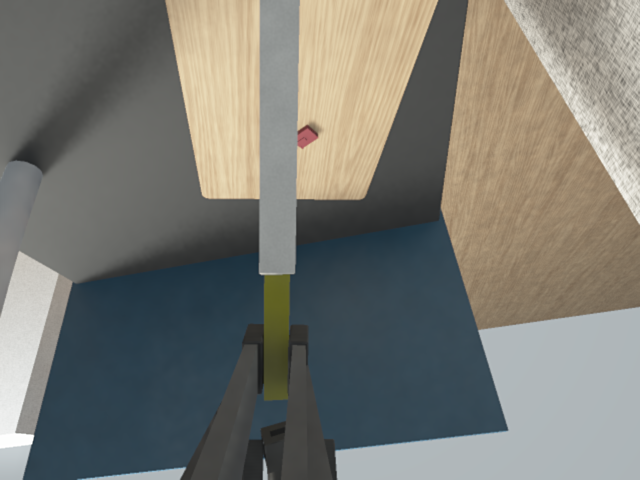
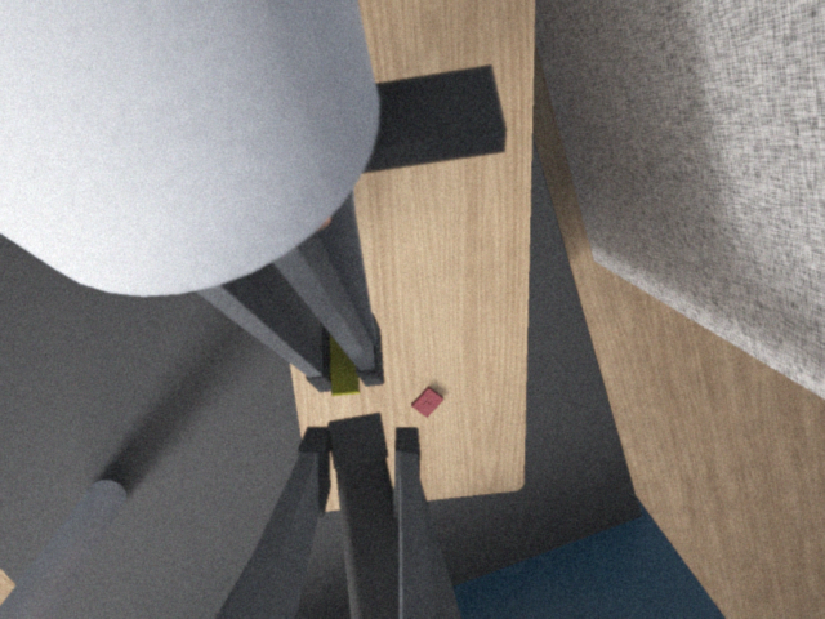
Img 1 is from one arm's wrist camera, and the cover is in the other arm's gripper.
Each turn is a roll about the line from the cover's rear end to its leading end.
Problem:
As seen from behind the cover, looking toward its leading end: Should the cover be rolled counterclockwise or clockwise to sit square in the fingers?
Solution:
counterclockwise

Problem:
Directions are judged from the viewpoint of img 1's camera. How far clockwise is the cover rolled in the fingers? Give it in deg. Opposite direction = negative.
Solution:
-9.2

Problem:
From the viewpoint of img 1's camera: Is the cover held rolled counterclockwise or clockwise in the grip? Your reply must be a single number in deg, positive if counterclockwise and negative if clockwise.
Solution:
+9.2
